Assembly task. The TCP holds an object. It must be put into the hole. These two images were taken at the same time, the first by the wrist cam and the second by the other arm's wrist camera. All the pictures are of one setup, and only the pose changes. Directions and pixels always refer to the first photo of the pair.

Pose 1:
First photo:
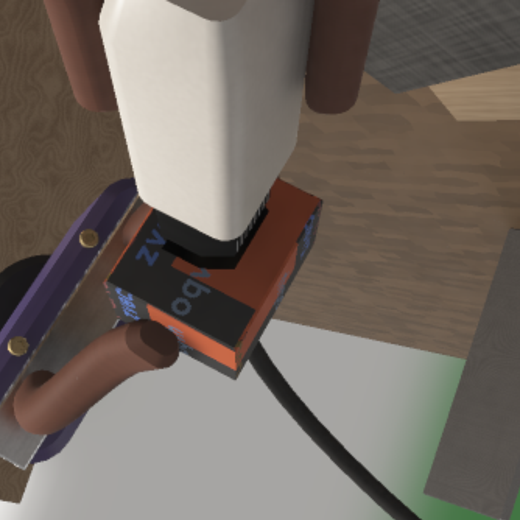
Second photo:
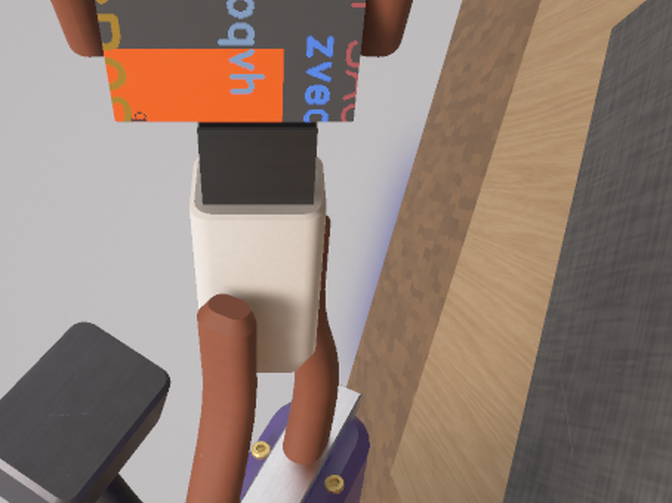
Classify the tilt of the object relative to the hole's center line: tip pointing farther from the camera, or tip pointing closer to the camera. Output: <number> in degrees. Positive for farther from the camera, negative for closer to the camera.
0
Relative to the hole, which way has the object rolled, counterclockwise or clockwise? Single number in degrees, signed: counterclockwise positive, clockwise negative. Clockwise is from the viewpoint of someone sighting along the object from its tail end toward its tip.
0
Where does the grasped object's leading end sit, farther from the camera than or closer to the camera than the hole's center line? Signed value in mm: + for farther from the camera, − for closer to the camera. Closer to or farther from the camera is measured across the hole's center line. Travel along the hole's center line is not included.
-0.1
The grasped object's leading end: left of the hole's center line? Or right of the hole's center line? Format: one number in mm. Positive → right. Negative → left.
0.1
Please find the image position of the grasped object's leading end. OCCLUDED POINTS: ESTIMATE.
[219, 211]
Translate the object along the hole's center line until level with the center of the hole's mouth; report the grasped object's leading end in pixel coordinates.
[220, 223]

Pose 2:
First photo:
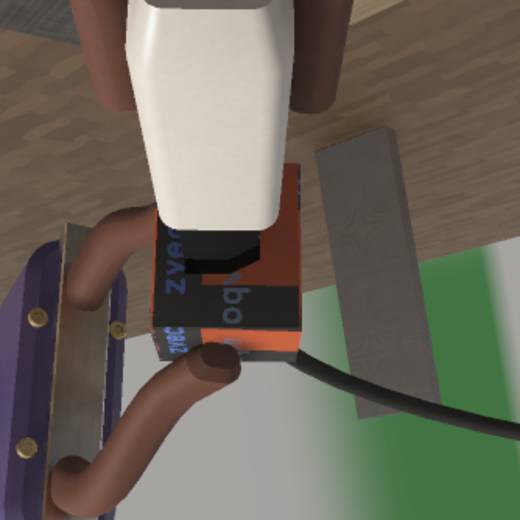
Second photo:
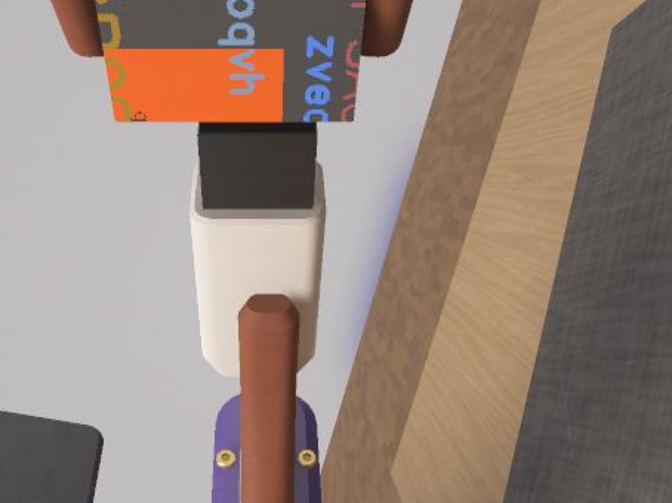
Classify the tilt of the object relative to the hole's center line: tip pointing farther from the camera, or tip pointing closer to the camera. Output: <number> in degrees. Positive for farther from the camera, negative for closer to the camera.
0
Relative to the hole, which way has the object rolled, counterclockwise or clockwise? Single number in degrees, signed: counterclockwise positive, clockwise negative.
0
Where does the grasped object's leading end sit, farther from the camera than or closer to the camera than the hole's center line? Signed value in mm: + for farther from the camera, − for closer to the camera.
0.0
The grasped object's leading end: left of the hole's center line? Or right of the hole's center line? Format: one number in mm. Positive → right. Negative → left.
0.0
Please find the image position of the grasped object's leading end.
[222, 211]
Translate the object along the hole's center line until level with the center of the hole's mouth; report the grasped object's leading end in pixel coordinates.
[222, 226]

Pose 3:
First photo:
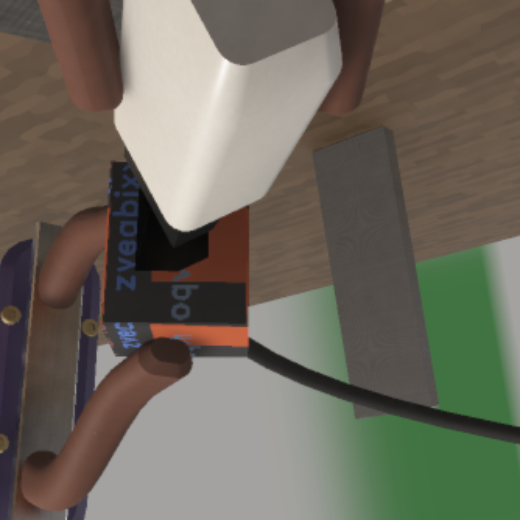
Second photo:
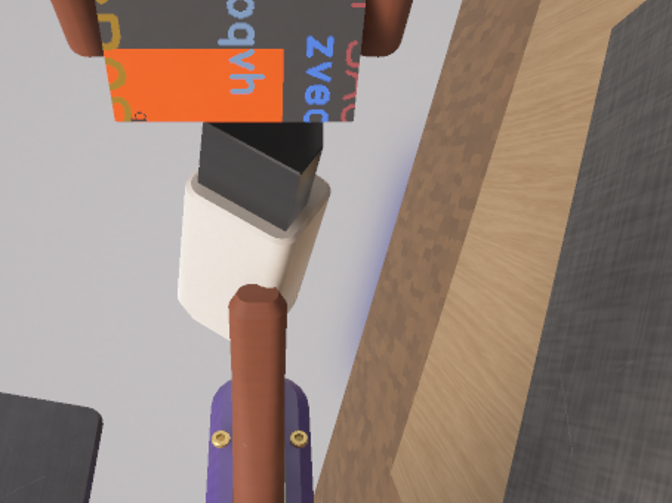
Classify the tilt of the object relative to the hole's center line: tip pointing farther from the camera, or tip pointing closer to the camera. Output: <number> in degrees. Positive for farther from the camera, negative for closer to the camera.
10
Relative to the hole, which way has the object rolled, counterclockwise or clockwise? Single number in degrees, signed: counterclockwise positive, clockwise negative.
30
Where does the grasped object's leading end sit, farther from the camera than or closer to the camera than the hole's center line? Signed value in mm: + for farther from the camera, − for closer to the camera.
1.6
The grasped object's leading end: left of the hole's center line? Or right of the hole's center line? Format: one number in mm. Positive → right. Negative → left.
2.2
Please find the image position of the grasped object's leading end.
[181, 187]
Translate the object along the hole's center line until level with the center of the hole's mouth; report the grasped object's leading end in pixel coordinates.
[185, 214]

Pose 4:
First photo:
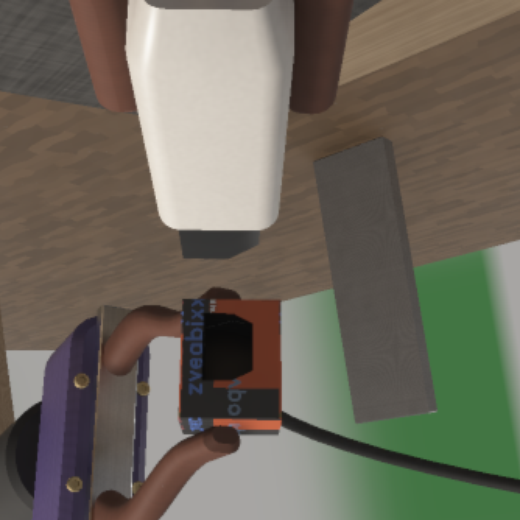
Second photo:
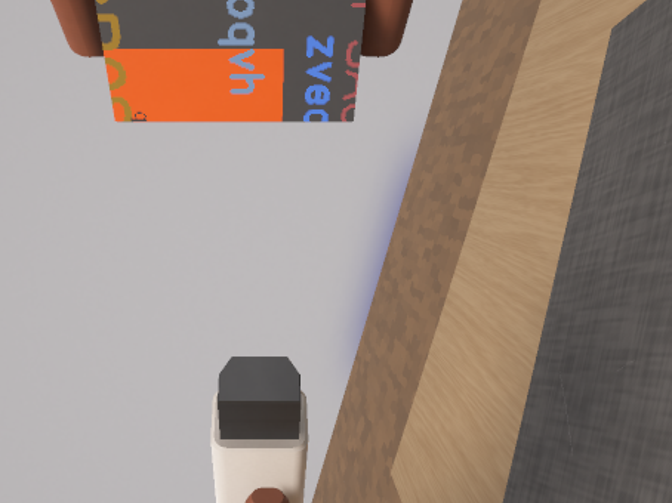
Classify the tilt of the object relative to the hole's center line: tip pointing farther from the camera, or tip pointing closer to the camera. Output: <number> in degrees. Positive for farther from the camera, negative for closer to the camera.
0
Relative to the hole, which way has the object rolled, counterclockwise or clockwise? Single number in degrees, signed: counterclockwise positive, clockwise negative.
0
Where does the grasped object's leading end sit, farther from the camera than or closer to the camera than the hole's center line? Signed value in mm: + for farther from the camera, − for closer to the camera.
0.0
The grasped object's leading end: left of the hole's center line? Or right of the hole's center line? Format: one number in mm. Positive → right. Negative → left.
0.2
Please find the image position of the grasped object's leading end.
[221, 211]
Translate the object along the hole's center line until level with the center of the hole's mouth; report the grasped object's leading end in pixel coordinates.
[228, 346]
